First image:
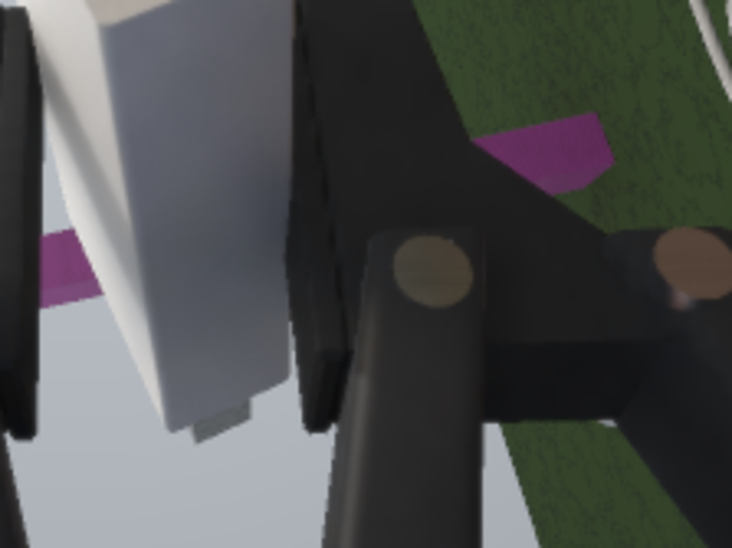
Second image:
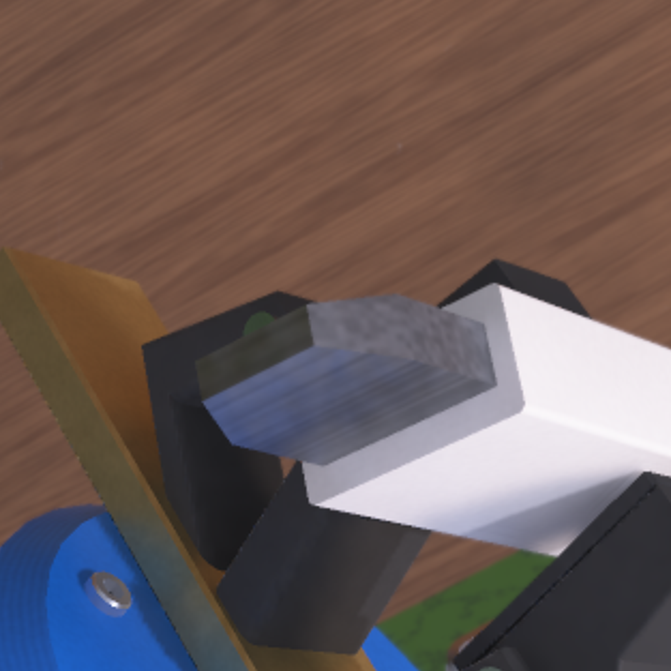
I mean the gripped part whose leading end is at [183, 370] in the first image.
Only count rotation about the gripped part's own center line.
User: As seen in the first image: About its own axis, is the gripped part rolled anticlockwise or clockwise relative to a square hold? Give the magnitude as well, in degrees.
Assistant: 22 deg anticlockwise
